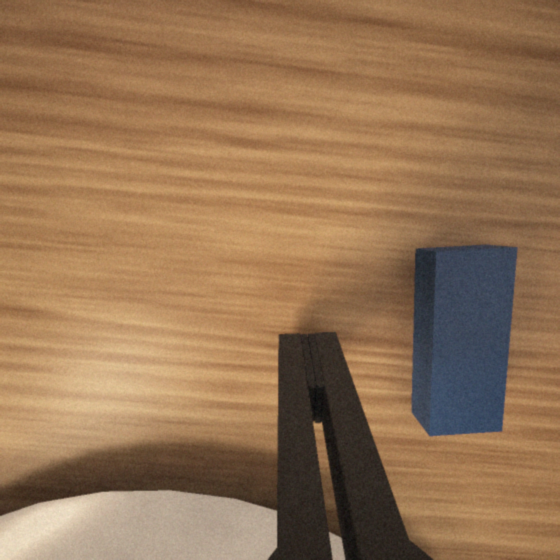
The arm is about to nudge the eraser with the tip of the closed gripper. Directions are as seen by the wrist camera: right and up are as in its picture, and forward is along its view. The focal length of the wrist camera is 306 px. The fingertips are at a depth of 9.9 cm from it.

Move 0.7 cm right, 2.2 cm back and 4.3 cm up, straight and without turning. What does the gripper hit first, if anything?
Nothing

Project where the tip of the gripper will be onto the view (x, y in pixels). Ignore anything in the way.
[342, 203]
